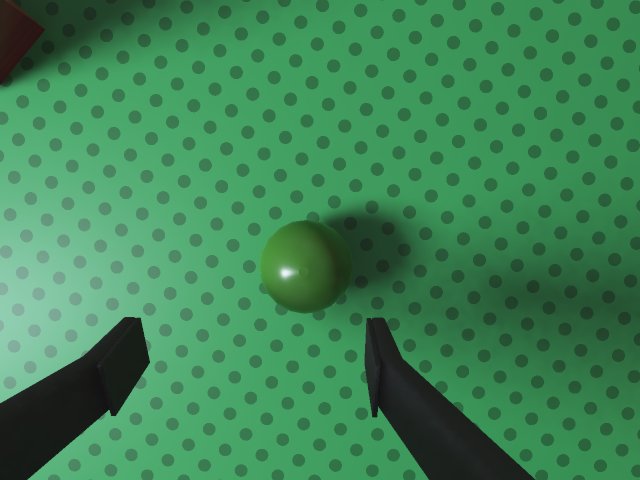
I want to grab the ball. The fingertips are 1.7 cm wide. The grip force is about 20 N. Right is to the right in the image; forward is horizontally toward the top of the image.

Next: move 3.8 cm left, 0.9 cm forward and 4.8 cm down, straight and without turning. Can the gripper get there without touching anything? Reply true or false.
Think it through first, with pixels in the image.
Path of the gripper's tip: (255, 340) to (188, 288)
Height above the table: 4.8 cm to 0.0 cm
After 2.5 cm, a finger hits the ball at (317, 296).
Answer: false

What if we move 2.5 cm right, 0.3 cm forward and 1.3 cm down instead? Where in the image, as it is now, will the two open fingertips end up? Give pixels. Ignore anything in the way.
(236, 320) and (434, 320)

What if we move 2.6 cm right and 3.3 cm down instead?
(249, 315) and (420, 316)

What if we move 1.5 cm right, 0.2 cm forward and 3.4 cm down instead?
(223, 309) and (394, 309)

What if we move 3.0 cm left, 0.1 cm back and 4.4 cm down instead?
(124, 312) and (282, 313)
